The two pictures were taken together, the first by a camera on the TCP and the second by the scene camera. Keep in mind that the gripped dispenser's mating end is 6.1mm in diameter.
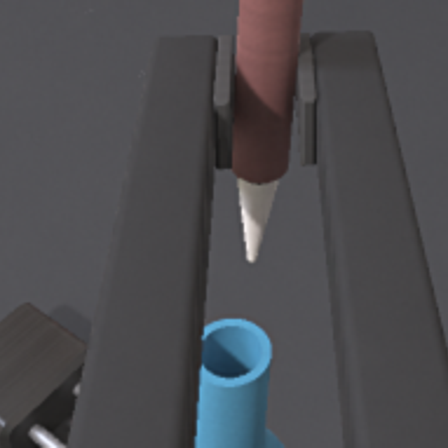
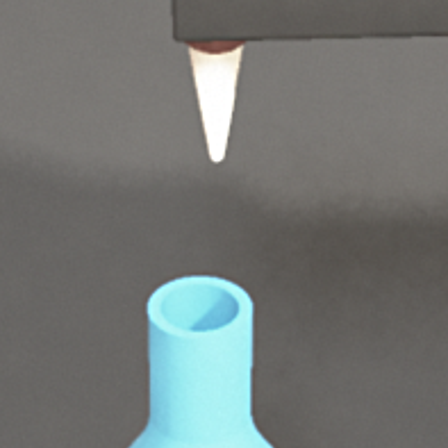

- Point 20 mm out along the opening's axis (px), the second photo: [199, 165]
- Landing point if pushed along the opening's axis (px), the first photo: [245, 362]
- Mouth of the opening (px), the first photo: [230, 351]
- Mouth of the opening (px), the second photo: [199, 307]
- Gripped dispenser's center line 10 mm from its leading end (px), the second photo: [215, 80]
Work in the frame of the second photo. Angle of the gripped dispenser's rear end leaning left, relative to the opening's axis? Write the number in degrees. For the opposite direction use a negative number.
1
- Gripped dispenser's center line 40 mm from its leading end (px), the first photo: [270, 8]
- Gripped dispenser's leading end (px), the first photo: [252, 258]
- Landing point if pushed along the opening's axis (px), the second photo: [216, 296]
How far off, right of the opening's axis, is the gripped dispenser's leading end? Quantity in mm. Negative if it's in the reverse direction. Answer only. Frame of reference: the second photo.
2
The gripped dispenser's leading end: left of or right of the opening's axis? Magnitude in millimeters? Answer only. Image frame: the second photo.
Right, 2 mm
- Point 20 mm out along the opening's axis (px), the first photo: [237, 246]
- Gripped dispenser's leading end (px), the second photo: [216, 157]
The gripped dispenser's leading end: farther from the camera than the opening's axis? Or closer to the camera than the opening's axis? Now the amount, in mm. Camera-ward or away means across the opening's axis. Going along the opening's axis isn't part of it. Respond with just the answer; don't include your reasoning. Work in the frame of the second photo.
Farther, 2 mm
